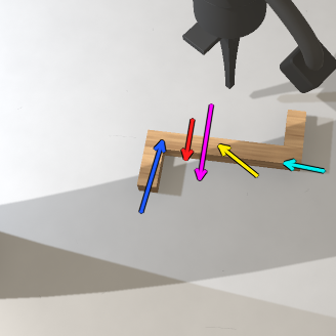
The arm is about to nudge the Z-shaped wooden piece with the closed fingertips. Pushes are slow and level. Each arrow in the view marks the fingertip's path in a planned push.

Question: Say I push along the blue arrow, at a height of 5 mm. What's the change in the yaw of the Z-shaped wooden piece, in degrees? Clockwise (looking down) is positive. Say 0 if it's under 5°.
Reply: 26
